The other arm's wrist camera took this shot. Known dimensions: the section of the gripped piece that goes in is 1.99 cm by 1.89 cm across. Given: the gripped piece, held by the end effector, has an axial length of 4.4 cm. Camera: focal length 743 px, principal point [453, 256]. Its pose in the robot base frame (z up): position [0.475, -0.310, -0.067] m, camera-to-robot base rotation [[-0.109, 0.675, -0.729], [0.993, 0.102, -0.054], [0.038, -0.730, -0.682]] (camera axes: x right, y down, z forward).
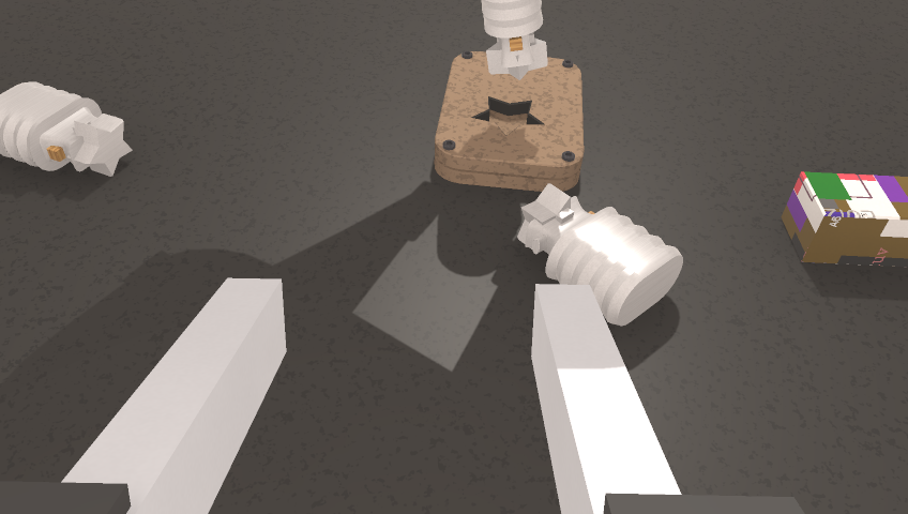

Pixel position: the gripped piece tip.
[517, 65]
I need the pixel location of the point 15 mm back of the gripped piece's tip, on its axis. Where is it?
[513, 24]
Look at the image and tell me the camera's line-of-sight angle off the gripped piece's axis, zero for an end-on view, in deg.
61
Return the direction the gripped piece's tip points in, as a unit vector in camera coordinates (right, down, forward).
[0.15, 0.72, 0.68]
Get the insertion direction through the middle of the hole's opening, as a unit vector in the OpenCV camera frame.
[-0.04, 0.73, 0.68]
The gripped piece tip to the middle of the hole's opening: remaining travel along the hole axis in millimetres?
21 mm
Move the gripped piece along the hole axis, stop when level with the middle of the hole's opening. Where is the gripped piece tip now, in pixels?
[512, 118]
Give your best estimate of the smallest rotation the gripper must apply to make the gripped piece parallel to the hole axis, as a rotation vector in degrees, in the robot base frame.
[-11, -1, 0]
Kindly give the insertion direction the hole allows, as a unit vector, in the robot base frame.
[0.00, 0.00, -1.00]
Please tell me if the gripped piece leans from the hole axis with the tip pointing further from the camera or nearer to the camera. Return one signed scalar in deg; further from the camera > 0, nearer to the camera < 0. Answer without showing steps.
1
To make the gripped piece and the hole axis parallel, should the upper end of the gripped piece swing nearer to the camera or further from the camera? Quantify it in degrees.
1° further
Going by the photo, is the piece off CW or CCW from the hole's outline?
It's off 6° CCW.
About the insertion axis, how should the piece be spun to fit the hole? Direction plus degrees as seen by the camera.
CW 6°
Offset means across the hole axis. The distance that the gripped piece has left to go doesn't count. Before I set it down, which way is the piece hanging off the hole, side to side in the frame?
Right
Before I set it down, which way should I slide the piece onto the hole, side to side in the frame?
Left
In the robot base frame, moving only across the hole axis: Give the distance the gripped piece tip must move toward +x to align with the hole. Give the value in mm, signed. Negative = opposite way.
-2
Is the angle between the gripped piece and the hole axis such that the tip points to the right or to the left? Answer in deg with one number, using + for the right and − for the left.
11
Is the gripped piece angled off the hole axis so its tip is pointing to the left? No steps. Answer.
No
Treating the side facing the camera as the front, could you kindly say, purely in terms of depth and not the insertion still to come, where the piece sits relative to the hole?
In front of it
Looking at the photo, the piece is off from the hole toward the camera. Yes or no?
Yes
